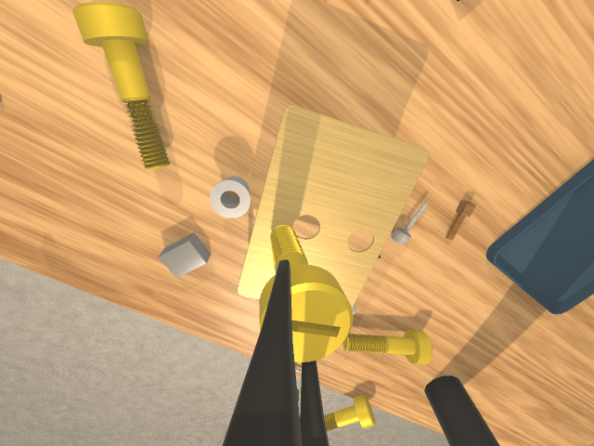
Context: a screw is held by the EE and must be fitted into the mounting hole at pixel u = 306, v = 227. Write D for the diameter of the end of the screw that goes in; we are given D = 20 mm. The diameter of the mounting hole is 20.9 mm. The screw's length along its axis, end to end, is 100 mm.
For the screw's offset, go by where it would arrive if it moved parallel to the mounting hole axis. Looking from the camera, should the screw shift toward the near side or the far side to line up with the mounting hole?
Near side
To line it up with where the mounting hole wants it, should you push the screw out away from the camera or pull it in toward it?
Pull in
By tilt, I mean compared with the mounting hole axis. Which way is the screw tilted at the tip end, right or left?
Left
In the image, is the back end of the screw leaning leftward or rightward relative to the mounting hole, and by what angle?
Rightward, 6°
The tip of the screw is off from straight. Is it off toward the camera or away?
away
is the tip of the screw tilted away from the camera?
yes
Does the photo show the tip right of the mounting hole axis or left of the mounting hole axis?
left
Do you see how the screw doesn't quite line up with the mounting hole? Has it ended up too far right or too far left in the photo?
It's ended up too far left.
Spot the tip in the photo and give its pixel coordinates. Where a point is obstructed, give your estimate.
(283, 236)
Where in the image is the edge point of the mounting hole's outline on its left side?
(292, 228)
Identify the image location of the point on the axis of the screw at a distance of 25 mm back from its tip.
(286, 250)
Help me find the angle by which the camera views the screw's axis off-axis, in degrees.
22
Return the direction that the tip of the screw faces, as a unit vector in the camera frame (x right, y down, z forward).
[-0.15, -0.31, 0.94]
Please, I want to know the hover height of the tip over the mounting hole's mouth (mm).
3
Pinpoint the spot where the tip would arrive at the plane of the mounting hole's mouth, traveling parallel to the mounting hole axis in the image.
(283, 234)
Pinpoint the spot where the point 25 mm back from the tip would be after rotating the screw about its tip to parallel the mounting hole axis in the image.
(283, 254)
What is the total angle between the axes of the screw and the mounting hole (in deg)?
10
